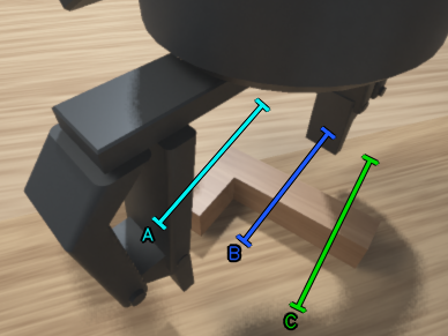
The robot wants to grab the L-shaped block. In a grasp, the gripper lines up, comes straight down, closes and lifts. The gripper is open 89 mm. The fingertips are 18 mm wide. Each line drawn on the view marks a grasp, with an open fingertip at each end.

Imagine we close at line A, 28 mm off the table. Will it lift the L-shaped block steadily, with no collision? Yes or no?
No
